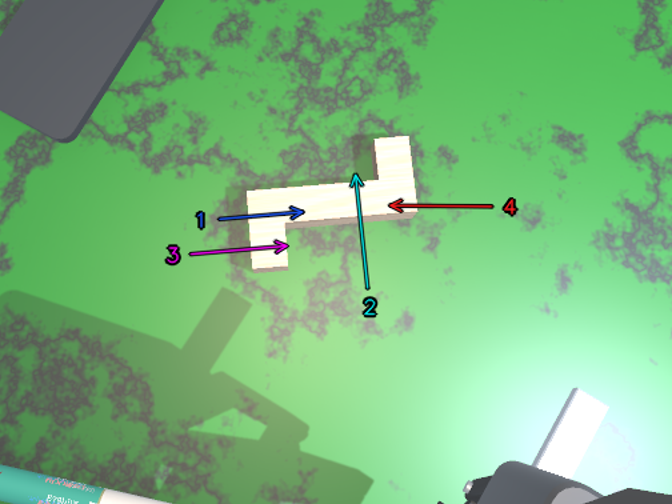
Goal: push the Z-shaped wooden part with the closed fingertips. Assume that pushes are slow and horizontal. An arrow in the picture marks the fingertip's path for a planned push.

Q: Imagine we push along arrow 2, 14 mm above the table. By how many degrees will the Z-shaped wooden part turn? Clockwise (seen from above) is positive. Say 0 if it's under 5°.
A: -33
